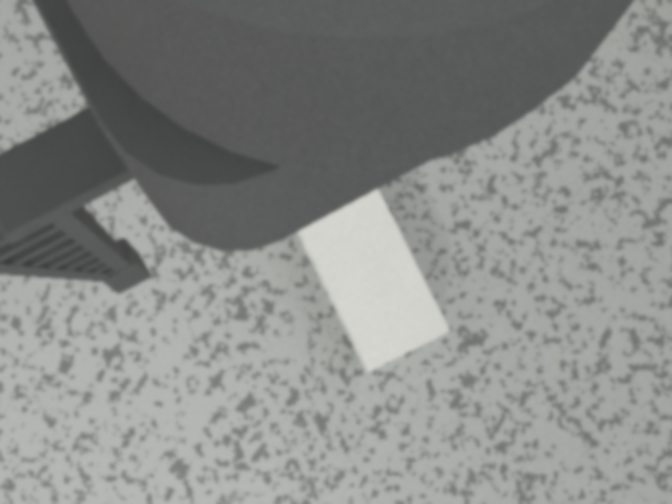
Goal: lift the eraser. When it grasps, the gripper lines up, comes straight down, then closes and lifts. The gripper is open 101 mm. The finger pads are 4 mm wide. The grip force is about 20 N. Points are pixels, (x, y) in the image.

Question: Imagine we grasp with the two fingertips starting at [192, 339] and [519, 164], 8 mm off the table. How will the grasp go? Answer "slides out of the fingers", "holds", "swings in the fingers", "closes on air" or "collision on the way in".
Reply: holds
